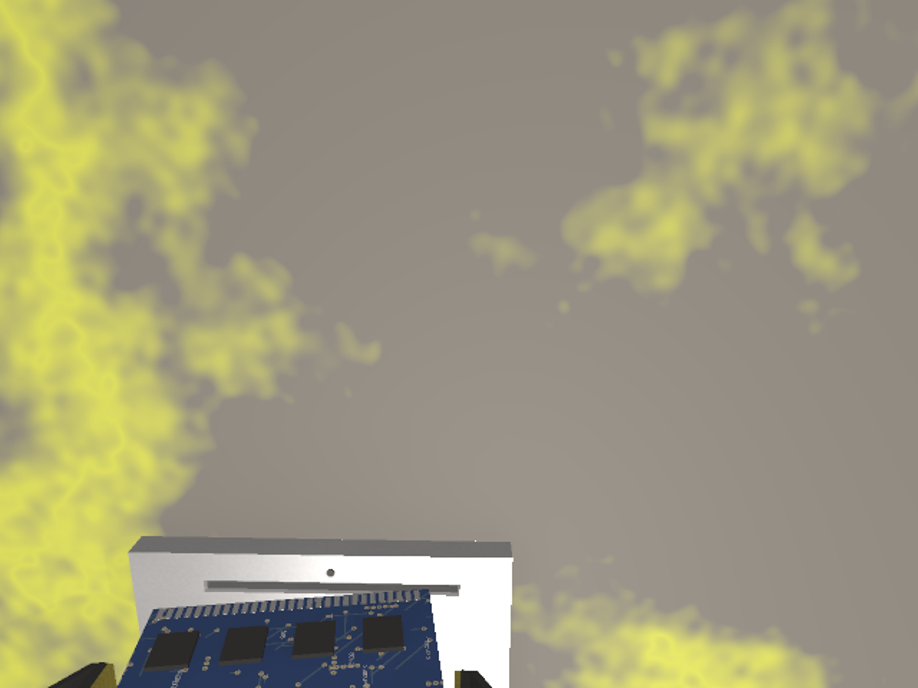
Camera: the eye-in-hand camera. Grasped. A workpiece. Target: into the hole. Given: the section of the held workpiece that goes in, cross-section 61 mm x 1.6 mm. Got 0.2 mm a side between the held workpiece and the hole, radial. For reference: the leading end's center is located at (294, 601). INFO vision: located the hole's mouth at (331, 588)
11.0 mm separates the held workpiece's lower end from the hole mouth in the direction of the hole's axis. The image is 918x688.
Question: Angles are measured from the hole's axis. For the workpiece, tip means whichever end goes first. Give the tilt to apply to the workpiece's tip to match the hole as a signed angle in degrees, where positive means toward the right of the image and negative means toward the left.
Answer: +8°
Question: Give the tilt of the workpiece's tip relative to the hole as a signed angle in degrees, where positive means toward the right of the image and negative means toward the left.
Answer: -8°
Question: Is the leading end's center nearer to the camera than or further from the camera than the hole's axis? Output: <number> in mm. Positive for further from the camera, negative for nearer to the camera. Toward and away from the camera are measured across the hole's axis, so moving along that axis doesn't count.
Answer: -2.0
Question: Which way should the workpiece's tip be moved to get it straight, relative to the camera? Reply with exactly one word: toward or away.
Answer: toward
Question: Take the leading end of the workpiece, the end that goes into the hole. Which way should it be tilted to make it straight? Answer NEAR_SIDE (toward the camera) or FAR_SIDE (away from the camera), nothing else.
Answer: NEAR_SIDE
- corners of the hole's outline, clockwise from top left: (208, 582), (455, 586), (454, 593), (209, 589)
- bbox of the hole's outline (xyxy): [208, 582, 455, 593]
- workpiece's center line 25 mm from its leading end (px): (282, 683)
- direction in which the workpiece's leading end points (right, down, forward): [-0.12, -0.27, 0.95]
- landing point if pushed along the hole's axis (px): (306, 572)
